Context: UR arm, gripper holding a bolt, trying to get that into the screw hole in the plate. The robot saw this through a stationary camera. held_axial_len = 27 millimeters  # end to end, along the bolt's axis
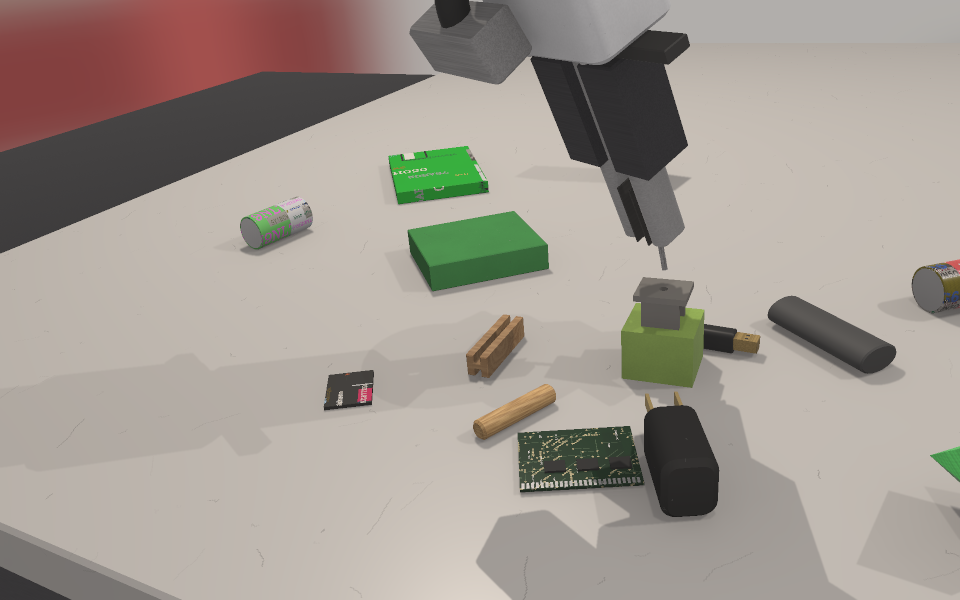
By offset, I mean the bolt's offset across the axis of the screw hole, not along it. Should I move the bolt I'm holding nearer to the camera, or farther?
I should move it nearer.
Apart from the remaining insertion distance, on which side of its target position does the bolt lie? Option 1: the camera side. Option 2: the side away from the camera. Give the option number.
2
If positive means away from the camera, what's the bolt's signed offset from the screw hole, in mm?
+5.1 mm
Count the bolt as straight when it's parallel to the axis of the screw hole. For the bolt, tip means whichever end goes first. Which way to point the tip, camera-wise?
Away from the camera.
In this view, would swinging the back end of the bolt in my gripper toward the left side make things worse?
Yes
